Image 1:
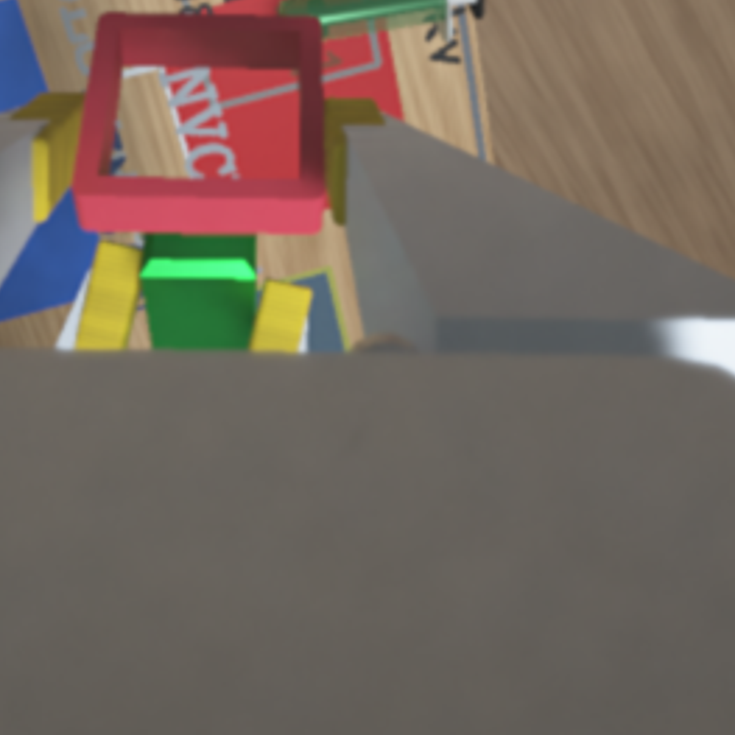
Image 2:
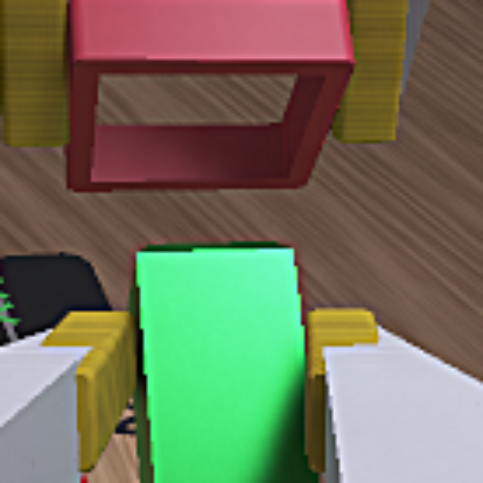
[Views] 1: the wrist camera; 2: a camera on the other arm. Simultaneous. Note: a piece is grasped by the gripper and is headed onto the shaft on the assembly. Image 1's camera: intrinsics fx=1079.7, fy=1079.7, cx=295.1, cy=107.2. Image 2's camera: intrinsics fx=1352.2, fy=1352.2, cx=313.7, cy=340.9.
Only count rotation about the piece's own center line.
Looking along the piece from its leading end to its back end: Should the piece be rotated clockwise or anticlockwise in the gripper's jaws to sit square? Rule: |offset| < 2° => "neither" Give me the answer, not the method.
neither
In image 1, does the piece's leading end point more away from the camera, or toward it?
away
